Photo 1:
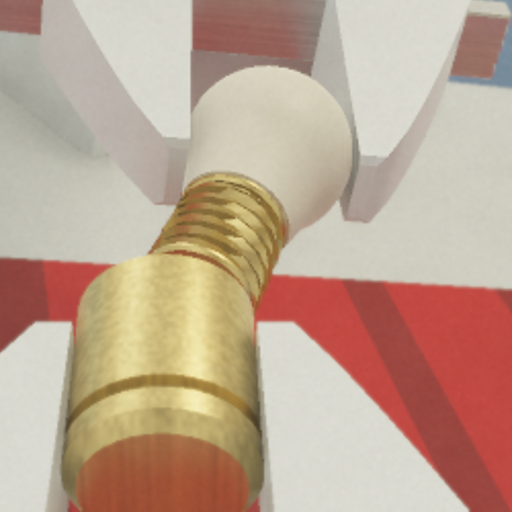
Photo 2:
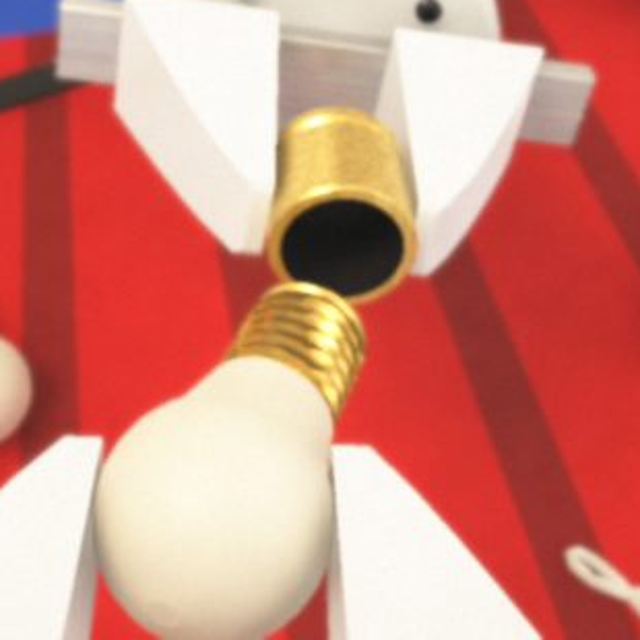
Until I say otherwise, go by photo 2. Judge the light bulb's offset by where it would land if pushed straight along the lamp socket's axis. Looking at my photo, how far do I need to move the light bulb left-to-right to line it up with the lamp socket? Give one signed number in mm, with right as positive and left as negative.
+5.3 mm
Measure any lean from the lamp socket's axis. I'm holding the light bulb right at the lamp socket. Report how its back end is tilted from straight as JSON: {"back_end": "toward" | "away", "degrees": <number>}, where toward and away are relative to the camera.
{"back_end": "toward", "degrees": 3.3}
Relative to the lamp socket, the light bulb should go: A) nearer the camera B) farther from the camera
A
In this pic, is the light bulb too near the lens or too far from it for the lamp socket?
Too far
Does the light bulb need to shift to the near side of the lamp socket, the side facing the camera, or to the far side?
near
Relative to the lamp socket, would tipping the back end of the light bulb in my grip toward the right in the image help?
Yes
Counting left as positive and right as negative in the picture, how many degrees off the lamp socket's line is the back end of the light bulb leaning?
19.9°
